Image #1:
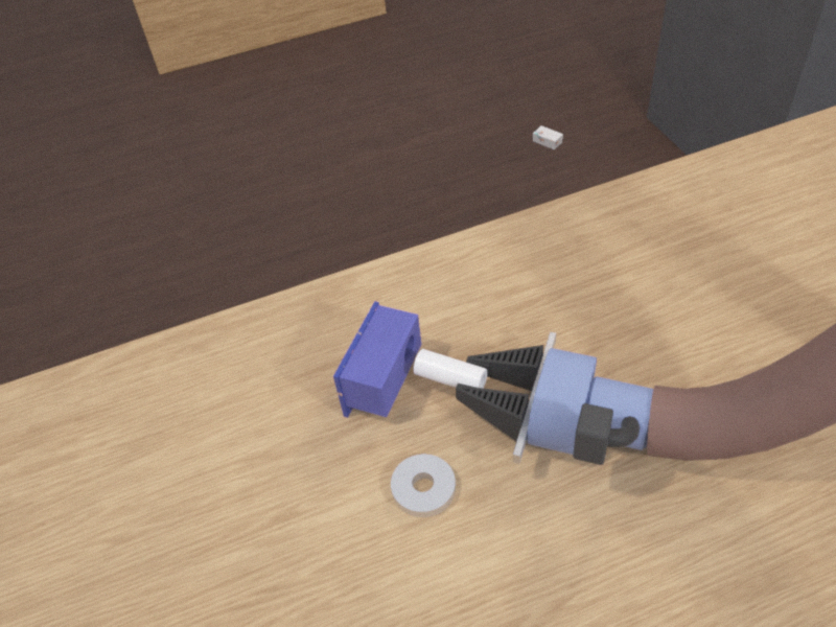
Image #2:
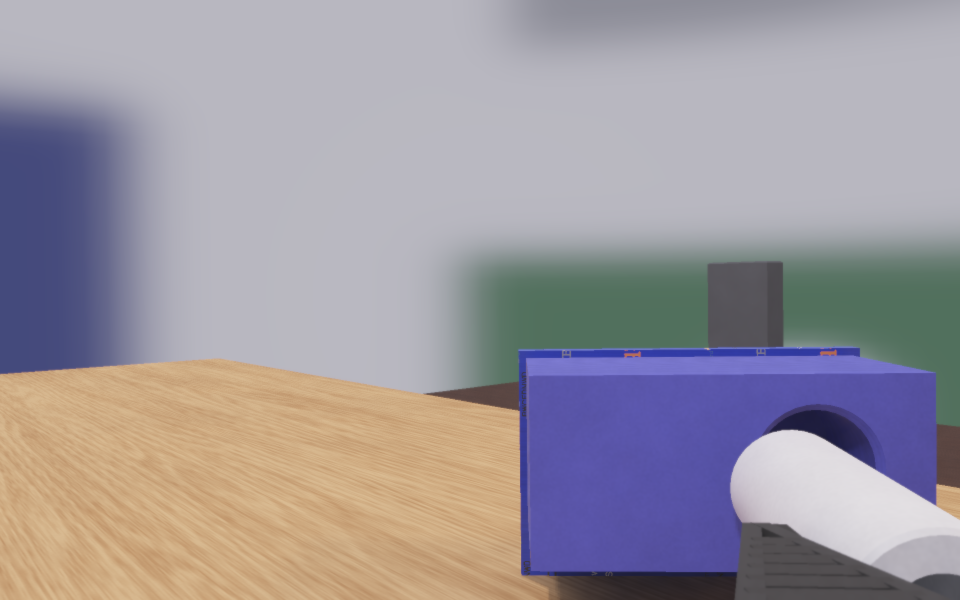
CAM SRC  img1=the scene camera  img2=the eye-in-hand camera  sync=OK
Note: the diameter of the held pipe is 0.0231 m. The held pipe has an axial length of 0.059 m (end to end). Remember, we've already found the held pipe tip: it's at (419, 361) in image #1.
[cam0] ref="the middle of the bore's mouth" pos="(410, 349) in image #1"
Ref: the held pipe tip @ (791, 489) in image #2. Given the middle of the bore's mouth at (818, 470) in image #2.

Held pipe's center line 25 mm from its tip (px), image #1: (445, 370)
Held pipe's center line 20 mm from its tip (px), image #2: (827, 521)
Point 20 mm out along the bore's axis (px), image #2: (863, 497)
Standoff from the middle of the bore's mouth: 12.6 mm
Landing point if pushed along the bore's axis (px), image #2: (769, 472)
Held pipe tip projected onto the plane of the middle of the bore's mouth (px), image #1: (406, 358)
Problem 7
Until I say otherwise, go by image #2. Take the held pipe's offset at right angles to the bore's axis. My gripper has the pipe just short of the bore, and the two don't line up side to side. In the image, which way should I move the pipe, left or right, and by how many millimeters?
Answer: Right, 10.3 mm
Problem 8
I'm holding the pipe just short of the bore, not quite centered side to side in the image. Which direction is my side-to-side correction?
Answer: Rightward.
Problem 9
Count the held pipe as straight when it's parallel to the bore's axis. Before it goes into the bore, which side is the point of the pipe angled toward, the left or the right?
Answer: It's angled toward the right.
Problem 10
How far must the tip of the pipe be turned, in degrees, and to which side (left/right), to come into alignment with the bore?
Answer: 4 degrees, left
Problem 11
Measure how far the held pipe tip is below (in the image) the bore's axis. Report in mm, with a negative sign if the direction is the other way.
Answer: +0.7
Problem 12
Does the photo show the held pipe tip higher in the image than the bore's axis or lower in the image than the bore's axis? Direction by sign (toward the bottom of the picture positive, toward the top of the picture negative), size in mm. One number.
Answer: +0.7
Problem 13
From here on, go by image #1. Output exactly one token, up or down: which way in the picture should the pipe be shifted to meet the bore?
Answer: up
